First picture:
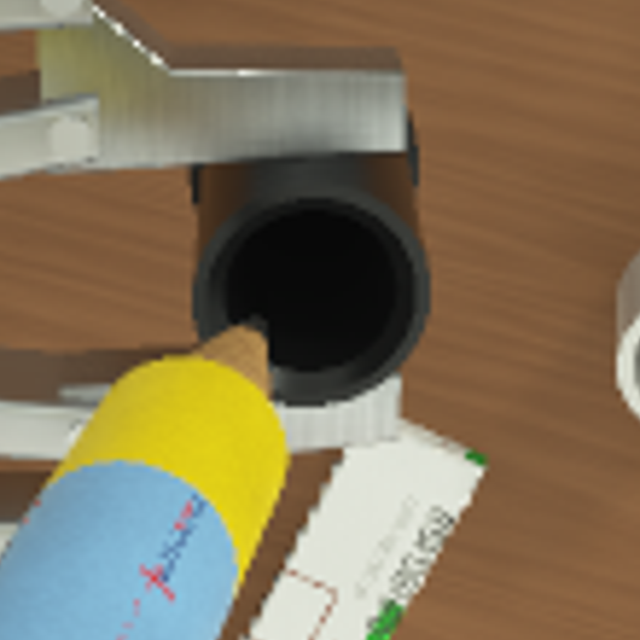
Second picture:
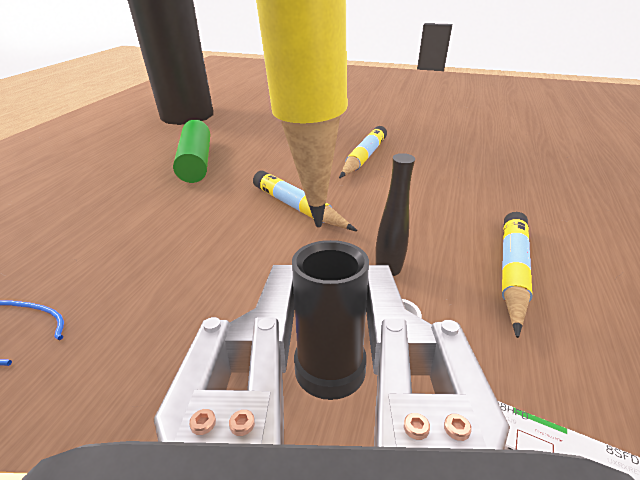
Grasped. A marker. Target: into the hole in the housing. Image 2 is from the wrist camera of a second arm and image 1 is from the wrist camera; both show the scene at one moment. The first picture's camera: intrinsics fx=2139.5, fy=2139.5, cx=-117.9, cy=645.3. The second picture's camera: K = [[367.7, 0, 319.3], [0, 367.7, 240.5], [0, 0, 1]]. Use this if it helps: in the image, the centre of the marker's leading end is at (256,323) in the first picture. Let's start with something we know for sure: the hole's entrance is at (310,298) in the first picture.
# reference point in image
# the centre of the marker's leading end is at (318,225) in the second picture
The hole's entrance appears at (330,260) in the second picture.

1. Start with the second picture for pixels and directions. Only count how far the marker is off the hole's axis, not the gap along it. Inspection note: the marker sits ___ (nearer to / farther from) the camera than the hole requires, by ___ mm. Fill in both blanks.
Nearer to, 5 mm
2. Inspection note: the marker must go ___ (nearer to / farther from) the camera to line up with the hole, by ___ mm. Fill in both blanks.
Farther from, 5 mm
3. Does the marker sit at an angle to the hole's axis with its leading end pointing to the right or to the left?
right
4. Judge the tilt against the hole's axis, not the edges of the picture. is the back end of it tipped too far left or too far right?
left
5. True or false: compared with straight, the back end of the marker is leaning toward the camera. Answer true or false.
true
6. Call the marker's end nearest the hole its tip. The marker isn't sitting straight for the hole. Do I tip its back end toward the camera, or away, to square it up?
Away
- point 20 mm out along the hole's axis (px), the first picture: (314,369)
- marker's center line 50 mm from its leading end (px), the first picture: (148,524)
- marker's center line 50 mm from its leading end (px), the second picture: (303,30)
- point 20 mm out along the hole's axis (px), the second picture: (330,203)
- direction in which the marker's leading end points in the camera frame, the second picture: [0.06, 0.76, 0.65]
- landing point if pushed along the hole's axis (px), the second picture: (319,269)
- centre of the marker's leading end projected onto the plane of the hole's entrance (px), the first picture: (257,270)
